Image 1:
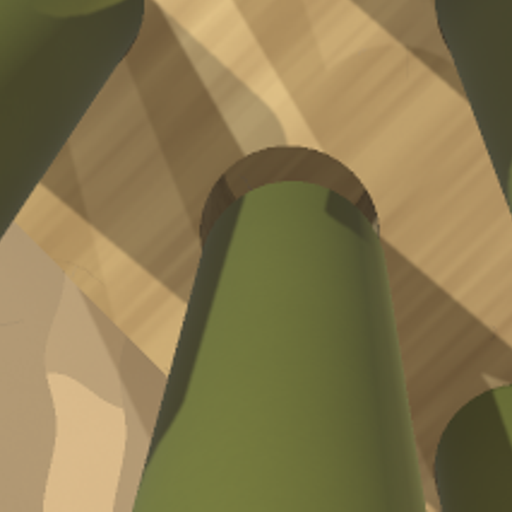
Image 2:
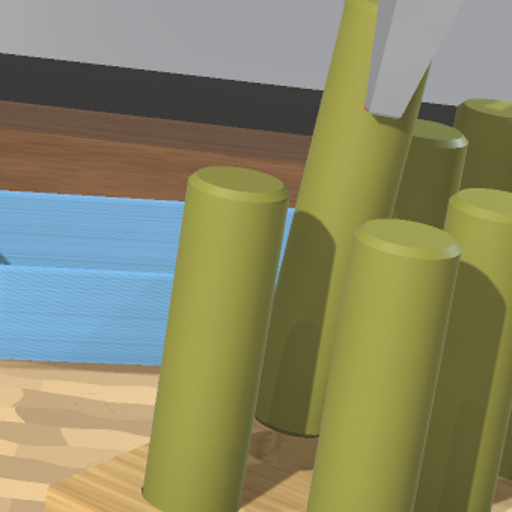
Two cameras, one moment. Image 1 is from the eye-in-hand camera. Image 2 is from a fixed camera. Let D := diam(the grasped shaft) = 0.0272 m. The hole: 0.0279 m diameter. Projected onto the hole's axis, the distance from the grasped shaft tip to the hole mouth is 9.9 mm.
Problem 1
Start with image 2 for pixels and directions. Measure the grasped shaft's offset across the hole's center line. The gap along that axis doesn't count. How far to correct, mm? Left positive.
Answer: -1.0 mm
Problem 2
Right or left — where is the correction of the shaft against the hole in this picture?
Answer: Right
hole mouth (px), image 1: (289, 235)
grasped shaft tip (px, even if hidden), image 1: (293, 271)
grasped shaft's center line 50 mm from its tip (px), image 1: (284, 448)
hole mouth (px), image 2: (289, 450)
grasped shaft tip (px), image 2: (290, 420)
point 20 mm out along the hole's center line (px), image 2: (299, 387)
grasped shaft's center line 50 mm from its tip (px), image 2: (330, 262)
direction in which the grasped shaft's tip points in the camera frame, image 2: [-0.21, 0.94, 0.28]
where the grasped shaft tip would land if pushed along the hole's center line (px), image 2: (285, 451)
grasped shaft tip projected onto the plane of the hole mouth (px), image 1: (295, 243)
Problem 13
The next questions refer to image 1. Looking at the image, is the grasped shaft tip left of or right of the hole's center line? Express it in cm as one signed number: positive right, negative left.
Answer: 0.10
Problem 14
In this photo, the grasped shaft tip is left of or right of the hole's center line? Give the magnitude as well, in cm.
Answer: right, 0.10 cm
